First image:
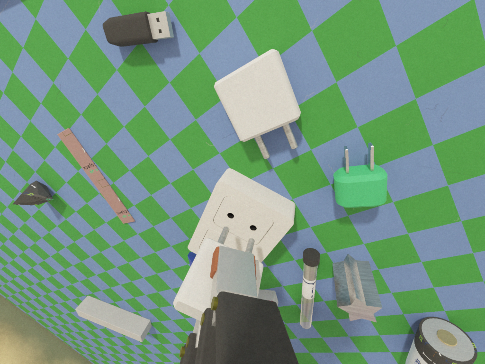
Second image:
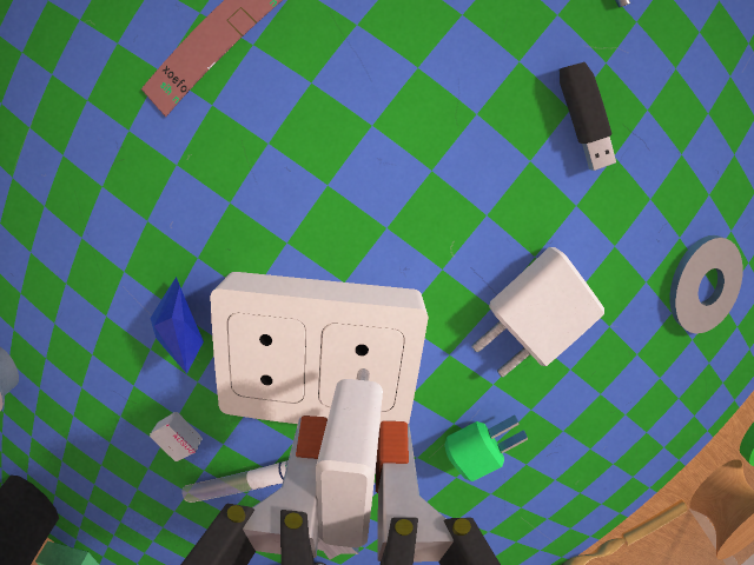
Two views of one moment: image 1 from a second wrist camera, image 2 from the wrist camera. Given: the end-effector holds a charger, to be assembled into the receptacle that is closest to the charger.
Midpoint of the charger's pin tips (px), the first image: (239, 234)
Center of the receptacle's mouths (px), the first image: (241, 221)
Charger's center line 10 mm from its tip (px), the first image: (235, 245)
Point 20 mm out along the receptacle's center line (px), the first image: (233, 241)
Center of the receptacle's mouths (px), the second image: (359, 370)
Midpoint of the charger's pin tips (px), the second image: (362, 393)
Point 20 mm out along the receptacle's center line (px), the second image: (358, 399)
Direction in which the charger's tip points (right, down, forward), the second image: [0.07, -0.38, 0.92]
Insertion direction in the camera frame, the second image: [-0.01, -0.34, 0.94]
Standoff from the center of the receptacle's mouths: 14 mm
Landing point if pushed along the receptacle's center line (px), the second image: (363, 373)
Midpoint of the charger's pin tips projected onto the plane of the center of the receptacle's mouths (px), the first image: (244, 221)

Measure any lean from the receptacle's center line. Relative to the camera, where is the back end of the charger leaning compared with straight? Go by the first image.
Away from the camera

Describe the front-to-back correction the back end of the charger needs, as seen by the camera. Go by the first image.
Leaning toward the camera

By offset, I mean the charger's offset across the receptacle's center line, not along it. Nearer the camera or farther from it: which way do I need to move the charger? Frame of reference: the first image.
Farther from it.

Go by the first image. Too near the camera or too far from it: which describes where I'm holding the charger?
Too near the camera.

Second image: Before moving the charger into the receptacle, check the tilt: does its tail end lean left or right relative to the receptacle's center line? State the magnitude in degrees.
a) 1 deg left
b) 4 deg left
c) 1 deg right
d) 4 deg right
b

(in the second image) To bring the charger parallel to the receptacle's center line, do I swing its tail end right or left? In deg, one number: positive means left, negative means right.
-4
